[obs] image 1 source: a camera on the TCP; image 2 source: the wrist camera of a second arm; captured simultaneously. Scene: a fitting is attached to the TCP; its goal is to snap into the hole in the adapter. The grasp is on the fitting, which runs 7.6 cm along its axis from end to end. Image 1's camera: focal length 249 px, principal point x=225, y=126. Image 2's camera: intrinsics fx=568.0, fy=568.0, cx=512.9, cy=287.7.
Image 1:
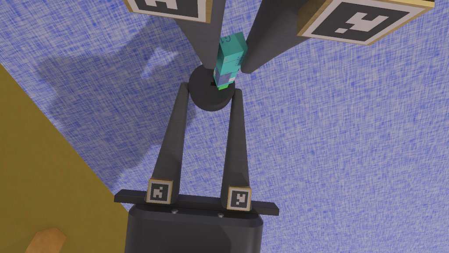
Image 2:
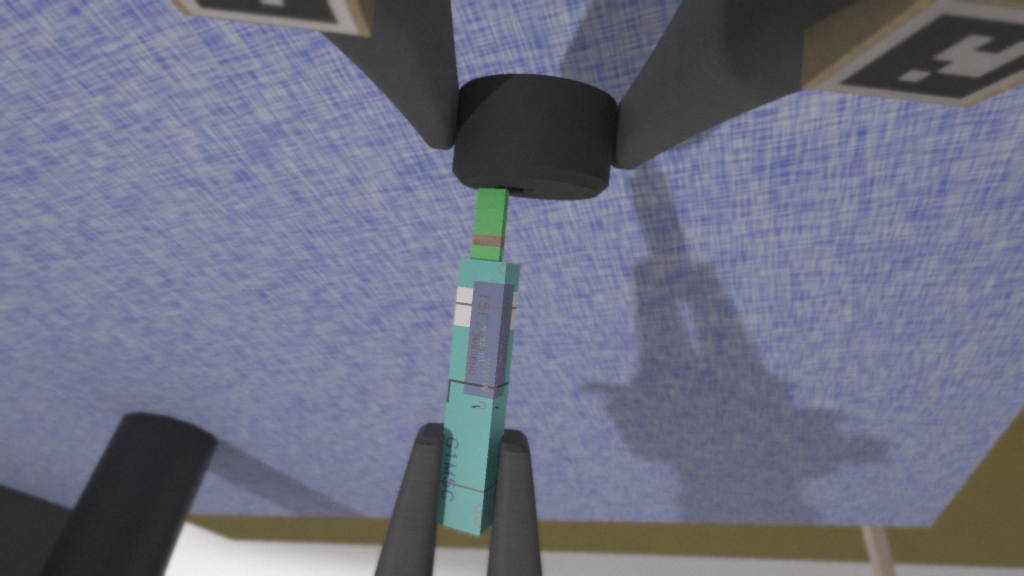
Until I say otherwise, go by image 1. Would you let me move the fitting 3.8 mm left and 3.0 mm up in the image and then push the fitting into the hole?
No. Roll the fitting 24.6° clockwise, as seen from its back end. Then make that move, and guide it straight in.

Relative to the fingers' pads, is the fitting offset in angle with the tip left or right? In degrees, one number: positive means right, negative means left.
0.0
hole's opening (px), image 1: x=216, y=80
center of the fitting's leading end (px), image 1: x=221, y=84
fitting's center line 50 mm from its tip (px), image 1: x=227, y=63
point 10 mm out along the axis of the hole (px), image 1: x=217, y=77
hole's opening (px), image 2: x=515, y=190
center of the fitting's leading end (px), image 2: x=497, y=191
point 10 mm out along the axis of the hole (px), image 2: x=511, y=233
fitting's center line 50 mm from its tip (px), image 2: x=476, y=410
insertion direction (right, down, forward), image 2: [0.10, -0.99, -0.03]
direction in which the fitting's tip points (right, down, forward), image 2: [0.10, -0.99, -0.03]
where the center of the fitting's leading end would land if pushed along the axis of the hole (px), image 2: x=498, y=186
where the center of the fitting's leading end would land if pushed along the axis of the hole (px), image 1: x=221, y=84

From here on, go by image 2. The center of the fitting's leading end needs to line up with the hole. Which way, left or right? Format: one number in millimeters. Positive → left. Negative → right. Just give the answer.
-4.0

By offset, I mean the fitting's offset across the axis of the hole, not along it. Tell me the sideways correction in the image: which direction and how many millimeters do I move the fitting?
Right, 4.0 mm
